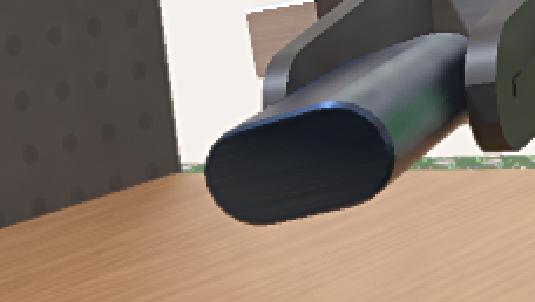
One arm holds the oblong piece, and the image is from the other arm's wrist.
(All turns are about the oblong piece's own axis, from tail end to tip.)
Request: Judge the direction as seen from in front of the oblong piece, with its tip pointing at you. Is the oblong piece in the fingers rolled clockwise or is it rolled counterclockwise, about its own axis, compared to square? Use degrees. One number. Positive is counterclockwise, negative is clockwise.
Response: 10

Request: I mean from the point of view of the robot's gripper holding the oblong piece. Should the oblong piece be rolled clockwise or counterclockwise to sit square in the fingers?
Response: counterclockwise

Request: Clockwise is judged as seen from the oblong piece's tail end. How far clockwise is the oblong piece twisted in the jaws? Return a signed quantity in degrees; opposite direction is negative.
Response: 10

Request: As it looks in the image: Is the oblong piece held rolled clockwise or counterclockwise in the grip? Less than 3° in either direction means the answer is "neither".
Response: counterclockwise
